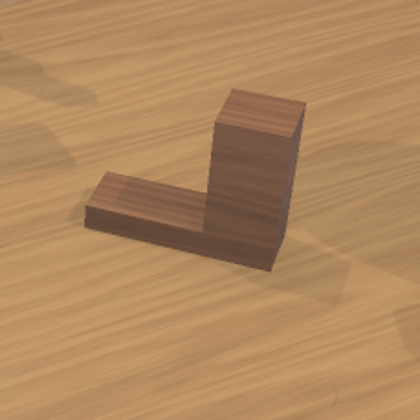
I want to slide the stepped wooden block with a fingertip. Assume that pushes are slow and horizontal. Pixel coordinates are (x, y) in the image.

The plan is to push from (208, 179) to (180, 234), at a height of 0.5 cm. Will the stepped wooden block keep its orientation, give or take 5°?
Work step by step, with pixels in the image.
In the image, it goes mostly down.
The center of mass is at (226, 188). Projected to the push's height, it's at (221, 230).
The push's line passes left of the center of mass.
Pushing down, left of the center of mass, turns it counterclockwise.
Answer: No
